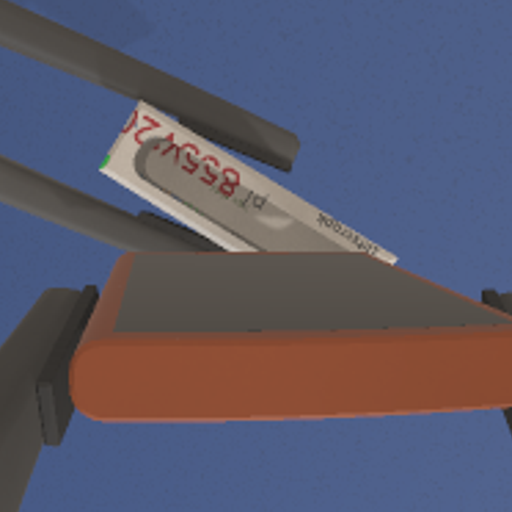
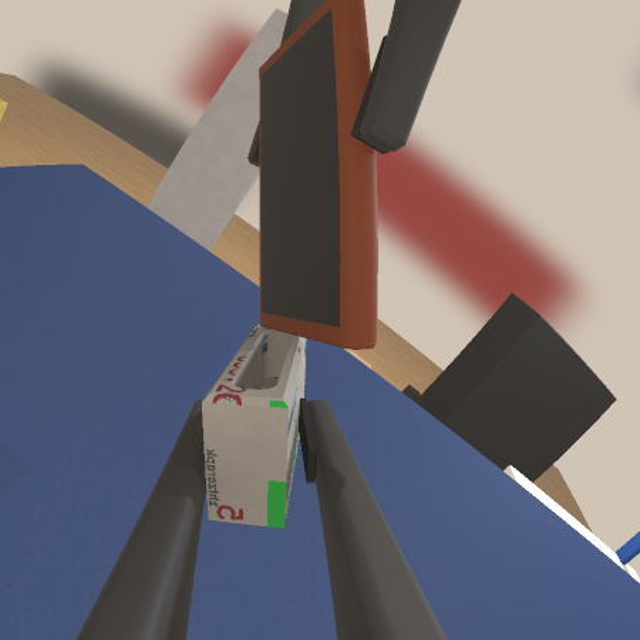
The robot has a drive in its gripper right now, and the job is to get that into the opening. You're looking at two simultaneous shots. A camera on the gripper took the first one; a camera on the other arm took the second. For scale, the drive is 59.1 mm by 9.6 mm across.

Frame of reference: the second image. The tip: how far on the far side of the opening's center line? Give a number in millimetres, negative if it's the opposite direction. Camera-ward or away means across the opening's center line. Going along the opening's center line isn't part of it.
5
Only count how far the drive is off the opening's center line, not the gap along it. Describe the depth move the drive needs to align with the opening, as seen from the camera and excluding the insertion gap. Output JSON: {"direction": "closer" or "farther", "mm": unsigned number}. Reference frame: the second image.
{"direction": "closer", "mm": 5}
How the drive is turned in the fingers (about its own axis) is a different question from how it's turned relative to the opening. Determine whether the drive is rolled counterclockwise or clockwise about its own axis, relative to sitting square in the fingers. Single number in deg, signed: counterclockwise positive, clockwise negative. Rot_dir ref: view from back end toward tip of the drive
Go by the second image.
-0.3
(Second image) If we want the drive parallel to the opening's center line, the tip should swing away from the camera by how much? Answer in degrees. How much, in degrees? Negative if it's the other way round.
7.3
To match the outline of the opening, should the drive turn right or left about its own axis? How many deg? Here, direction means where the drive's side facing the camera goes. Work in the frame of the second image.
30.8° left
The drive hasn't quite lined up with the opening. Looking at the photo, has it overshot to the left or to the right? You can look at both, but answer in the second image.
It has overshot to the right.
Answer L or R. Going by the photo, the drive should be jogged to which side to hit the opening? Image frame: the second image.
L
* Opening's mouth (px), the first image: [250, 218]
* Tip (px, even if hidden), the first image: [246, 273]
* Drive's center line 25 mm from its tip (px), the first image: [259, 289]
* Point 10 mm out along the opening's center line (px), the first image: [249, 219]
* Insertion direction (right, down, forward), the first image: [-0.02, 0.02, 1.00]
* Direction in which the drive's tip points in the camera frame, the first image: [-0.14, -0.02, 0.99]
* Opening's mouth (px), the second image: [269, 350]
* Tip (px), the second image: [308, 334]
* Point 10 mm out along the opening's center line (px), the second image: [269, 316]
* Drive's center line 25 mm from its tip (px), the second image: [308, 249]
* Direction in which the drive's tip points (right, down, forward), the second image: [0.00, 0.99, 0.14]
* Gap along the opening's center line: 4 mm
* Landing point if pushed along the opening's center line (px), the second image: [307, 347]
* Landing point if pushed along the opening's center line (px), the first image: [247, 271]
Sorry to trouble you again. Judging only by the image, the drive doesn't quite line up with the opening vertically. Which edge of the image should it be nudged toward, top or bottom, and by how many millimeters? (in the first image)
Top, 12 mm
